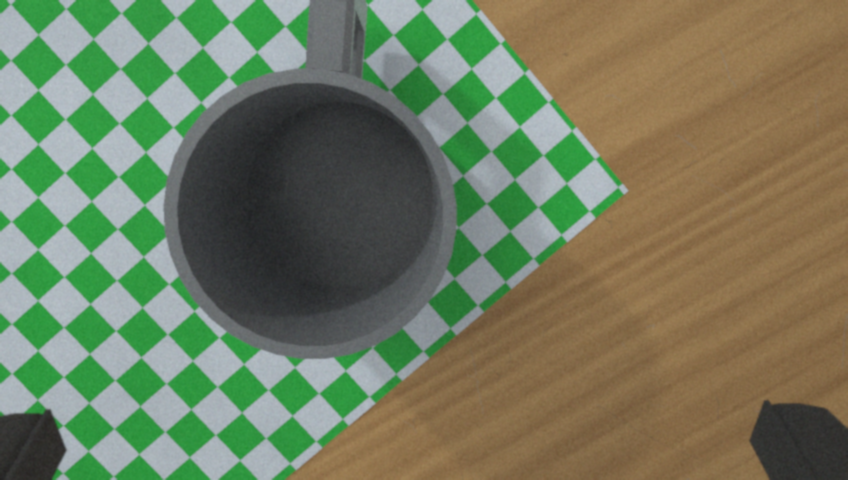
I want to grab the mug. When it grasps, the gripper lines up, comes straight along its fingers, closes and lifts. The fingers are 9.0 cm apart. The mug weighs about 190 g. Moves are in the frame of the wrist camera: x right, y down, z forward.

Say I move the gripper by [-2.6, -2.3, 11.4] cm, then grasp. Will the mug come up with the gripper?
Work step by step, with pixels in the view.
Open fingertips: [173, 245] and [483, 242]
Their height above the table: 6.1 cm
Way in: clear.
The fingers overlap it by 2.6 cm from their tips.
Width at the pads: 7.2 cm
Once gripped, the pads press on it about 10° from head-on.
Weight: about 190 g
Center of mass: [332, 184]
The pads can hold that.
Answer: Yes.
